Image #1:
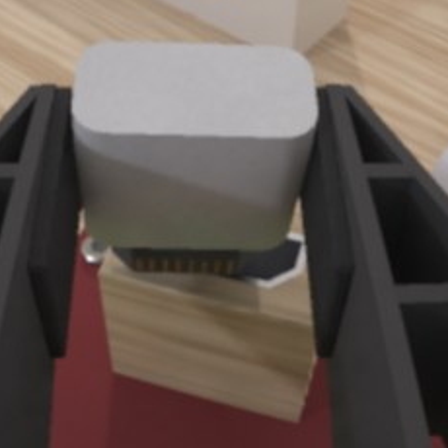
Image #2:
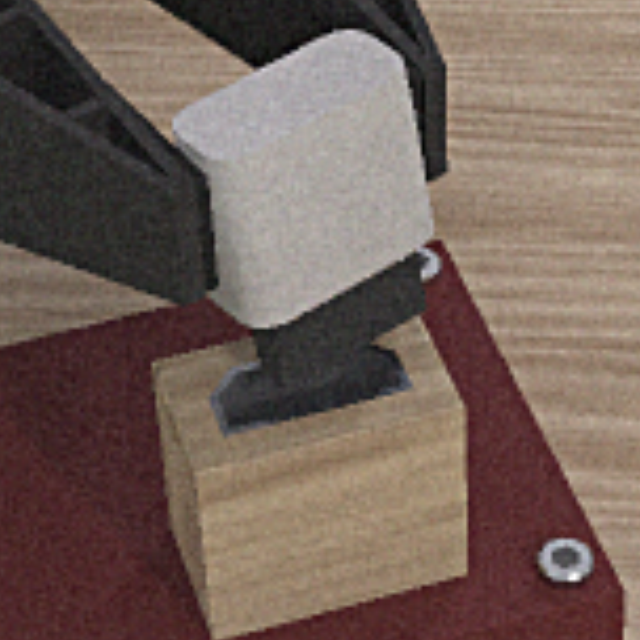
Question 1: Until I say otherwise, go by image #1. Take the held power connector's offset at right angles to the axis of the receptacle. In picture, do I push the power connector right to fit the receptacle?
Yes
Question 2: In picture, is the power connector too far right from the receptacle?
No
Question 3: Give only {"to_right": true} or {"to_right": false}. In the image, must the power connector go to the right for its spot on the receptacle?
{"to_right": true}
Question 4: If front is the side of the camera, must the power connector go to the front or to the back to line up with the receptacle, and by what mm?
To the back, 2 mm.
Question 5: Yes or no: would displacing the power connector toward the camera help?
No
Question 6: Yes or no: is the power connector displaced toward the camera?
Yes
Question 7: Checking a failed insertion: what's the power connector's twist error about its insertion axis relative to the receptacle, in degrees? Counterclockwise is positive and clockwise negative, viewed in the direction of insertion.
18°
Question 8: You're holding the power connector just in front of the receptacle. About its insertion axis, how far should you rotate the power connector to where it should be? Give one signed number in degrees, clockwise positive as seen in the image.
+18°
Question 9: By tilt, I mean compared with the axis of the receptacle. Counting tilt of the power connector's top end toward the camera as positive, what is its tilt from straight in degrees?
8°
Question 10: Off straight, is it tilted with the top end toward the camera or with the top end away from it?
Top toward
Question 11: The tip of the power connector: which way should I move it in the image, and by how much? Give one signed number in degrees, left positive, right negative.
-3°
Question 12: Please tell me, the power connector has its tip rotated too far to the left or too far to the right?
Too far to the left.
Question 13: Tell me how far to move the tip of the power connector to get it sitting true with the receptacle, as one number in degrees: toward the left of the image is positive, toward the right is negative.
-3°
